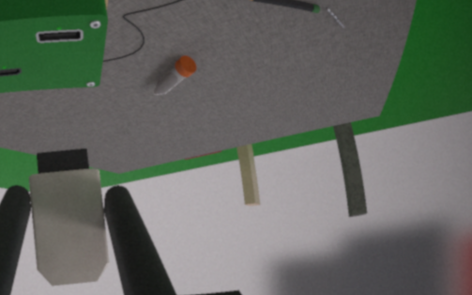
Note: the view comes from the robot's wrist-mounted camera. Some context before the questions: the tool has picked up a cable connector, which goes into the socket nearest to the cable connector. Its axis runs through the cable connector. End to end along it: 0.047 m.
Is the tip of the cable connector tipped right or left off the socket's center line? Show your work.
Tip at (61, 152)
30 mm back along its center line: (69, 234)
If it were straight, that would be at (65, 234)
The difference has a component of 4.8 px right
At about 2.84 px/mm, that's 4.8 / 2.84 = 1.7 mm
Its tail end leans asin(1.7 / 30) = 3° that way, so its tip points left
So: left
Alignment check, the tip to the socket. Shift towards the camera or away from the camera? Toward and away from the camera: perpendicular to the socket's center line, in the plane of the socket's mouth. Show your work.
Tip at (61, 152), socket at (59, 36)
Gap along the axis ≈ 57.5 mm
Pushed straight in, it lands at (56, 27)
Its miss has a component of 8.3 px towards the camera
Scale that way ≈ 1.34 px/mm
Offset = 8.3 / 1.34 = 6.2 mm
So: away
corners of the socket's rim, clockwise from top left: (38, 33), (80, 31), (80, 39), (39, 41)
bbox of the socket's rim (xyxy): [38, 31, 80, 41]
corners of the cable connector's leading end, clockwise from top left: (36, 152), (87, 147), (86, 152), (37, 157)
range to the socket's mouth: 15.2 cm
